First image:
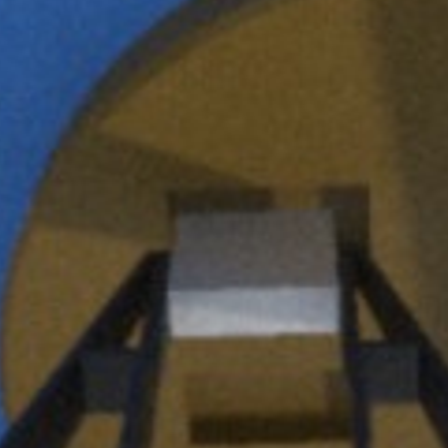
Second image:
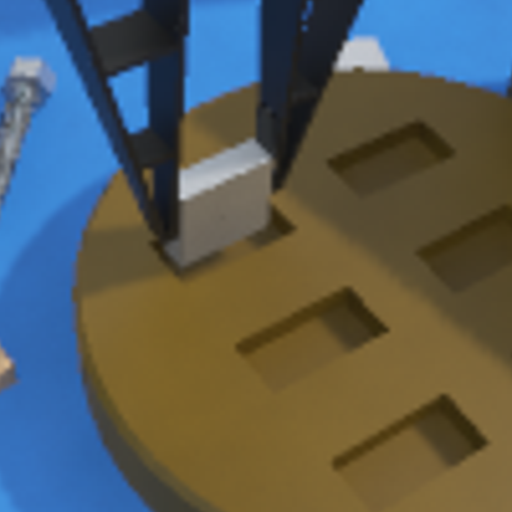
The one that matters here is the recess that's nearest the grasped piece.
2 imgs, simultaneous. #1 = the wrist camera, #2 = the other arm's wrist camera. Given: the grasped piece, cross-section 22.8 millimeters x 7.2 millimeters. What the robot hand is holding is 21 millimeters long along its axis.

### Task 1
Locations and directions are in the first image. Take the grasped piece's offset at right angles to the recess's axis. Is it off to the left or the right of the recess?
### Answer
left

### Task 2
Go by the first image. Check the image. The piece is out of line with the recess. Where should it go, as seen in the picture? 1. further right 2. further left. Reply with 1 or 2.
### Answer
1

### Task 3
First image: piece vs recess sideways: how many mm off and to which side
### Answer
2.0 mm, left
